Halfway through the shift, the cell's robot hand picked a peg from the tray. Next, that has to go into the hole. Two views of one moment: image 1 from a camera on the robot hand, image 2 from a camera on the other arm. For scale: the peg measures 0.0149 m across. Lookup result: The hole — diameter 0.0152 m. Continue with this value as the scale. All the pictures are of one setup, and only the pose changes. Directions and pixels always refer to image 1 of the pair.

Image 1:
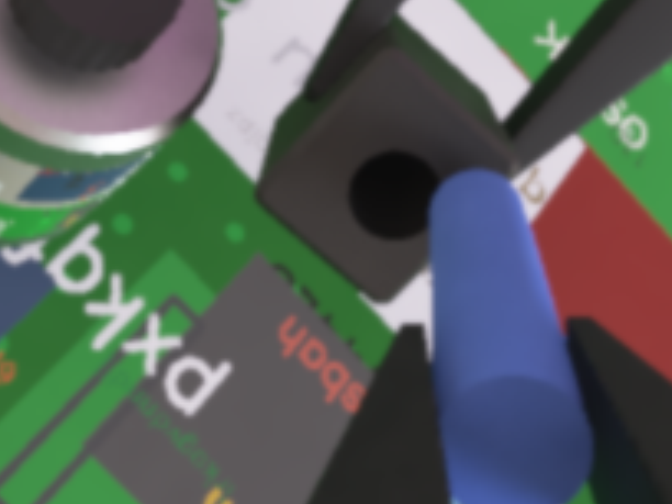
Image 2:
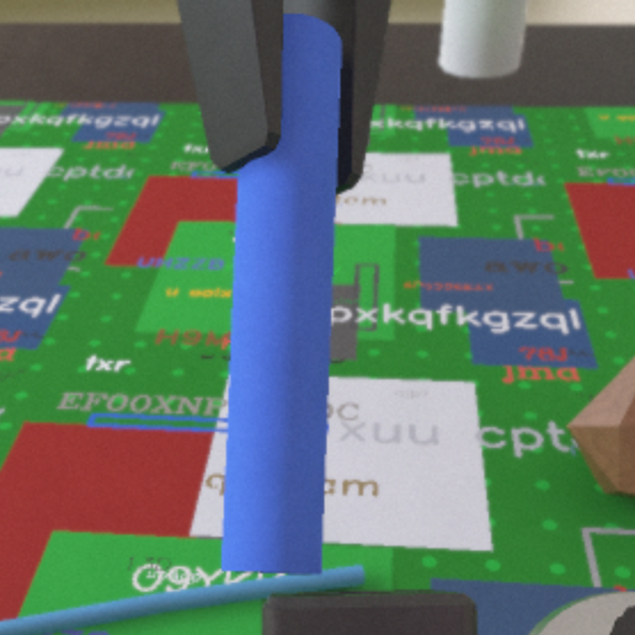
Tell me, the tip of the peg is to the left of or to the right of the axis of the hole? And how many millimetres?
Right, 12.1 mm
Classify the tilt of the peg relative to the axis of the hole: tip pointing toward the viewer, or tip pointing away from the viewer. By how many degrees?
Away, 3°
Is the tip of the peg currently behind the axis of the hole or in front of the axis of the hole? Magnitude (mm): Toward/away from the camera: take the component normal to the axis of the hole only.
Behind, 4.9 mm
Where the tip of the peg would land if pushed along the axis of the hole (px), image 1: [475, 208]
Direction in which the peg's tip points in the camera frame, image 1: [0.05, -0.20, 0.98]

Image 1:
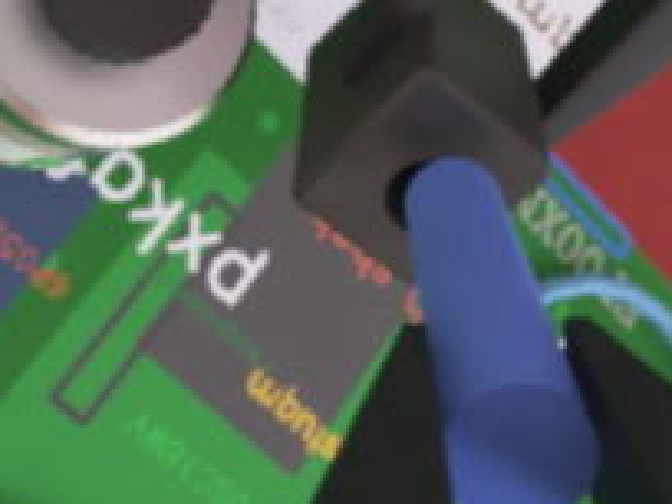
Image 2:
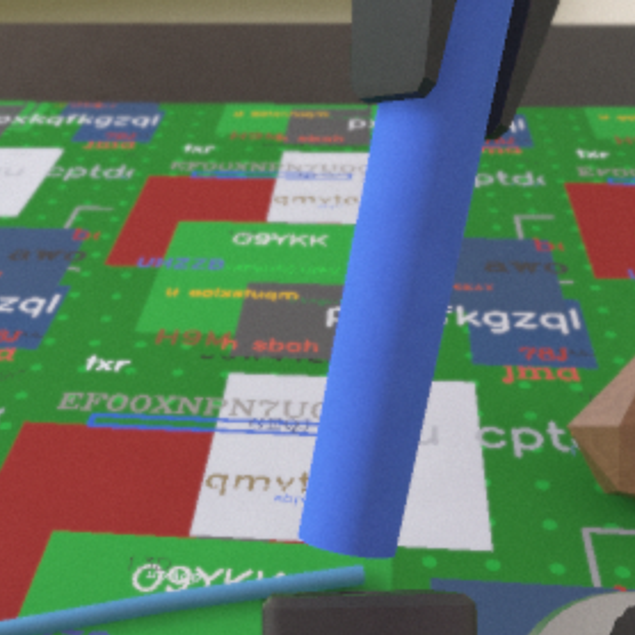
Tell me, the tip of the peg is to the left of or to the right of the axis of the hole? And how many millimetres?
Right, 3.7 mm
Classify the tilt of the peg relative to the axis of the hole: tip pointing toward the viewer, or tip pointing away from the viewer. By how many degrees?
Away, 18°
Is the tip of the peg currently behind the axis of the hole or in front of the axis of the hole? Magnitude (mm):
In front, 4.0 mm
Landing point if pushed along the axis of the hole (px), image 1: [450, 177]
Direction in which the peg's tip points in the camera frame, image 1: [-0.01, -0.23, 0.97]
